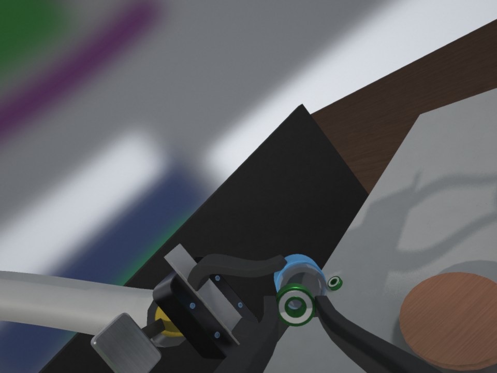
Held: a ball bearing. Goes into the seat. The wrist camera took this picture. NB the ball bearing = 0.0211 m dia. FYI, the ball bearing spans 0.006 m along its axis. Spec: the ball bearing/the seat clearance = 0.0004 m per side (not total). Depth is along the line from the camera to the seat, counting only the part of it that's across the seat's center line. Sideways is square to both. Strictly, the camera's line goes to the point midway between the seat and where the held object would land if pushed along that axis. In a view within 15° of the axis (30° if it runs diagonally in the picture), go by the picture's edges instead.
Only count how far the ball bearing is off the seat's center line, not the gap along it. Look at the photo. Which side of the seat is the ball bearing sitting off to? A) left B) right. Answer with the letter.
A

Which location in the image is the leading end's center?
[294, 302]

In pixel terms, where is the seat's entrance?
[303, 290]

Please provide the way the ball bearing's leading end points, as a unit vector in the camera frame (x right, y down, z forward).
[0.07, -0.03, 1.00]

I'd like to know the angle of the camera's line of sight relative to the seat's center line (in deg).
23°

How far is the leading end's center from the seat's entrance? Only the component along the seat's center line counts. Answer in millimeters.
13.7 mm

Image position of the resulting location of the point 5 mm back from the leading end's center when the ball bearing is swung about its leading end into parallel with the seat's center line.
[295, 306]

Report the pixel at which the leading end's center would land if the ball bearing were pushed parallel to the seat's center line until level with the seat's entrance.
[290, 292]
